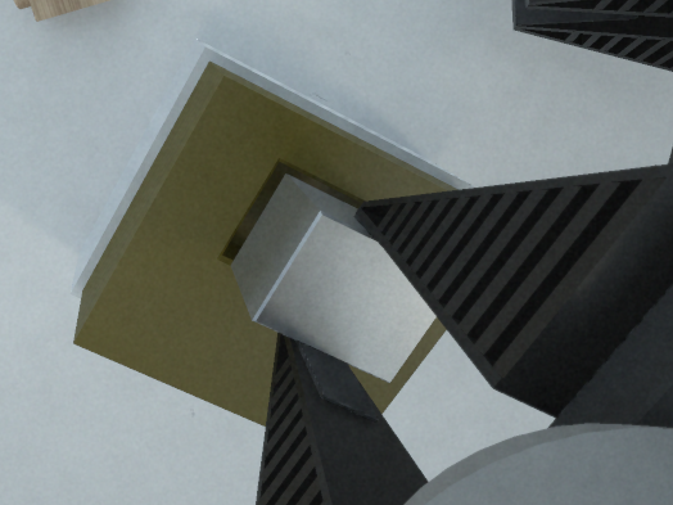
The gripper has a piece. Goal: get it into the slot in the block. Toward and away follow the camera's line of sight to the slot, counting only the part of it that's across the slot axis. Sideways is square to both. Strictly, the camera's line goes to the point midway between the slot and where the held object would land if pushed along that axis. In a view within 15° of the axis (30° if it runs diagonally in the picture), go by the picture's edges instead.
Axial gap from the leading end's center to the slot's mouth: 4 mm
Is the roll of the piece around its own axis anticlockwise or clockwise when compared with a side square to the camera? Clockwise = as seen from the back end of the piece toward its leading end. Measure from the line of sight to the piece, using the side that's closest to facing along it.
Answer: Anticlockwise
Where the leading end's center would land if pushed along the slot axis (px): (311, 240)
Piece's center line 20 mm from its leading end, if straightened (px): (346, 291)
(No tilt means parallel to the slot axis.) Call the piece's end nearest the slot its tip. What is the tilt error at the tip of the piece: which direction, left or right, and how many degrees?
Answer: Left, 2°
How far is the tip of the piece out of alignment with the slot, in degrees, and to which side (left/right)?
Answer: 2 degrees, left
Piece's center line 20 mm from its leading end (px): (348, 289)
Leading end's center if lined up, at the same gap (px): (316, 248)
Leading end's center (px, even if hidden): (316, 247)
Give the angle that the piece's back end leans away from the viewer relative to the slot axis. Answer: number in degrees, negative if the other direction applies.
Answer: -1
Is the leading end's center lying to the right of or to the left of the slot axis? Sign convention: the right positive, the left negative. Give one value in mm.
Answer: 0
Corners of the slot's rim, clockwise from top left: (280, 163), (402, 224), (340, 312), (222, 257)
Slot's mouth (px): (311, 241)
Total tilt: 2°
